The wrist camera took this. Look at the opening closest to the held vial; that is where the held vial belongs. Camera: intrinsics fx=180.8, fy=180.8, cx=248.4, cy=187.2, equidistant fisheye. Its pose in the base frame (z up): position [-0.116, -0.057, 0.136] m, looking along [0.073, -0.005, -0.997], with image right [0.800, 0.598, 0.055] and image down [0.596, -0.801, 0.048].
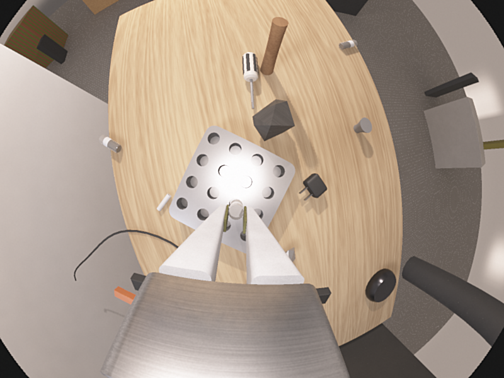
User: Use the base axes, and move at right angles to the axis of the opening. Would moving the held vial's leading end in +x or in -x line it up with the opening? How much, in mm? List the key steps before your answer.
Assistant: Move right ≈ -1.9 mm, along [0.80, 0.60, 0.00]
Move down in the image ≈ -1.2 mm, along [0.60, -0.80, 0.00]
x: -1.9 × 0.8 + -1.2 × 0.6 = -2.2 mm
Answer: -x, 2.2 mm
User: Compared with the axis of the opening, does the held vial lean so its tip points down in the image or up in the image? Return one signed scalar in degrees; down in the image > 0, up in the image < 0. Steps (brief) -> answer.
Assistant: Tip at [236, 205]
30 mm back along its center line: [236, 209]
If it were straight, that would be at [236, 209]
The difference has a component of 0.0 px up in the image
At about 0.89 px/mm, that's 0.0 / 0.89 = 0.0 mm
Its tail end leans asin(0.0 / 30) = 0° that way
Answer: 0
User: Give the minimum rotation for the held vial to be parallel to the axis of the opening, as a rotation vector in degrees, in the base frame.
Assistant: [0, 0, 0]
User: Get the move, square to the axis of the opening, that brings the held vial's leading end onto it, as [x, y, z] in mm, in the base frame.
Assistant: [-2.2, -0.2, 0.0]
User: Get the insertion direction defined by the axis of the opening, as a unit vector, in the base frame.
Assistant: [0.00, 0.00, -1.00]
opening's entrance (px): [235, 204]
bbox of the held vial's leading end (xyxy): [231, 199, 242, 210]
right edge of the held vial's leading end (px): [242, 205]
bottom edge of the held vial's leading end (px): [236, 210]
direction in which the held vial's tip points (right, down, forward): [-0.06, -0.05, 1.00]
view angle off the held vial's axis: 8°
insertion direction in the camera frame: [-0.06, -0.05, 1.00]
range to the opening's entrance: 23.1 cm
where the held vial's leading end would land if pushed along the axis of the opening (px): [236, 204]
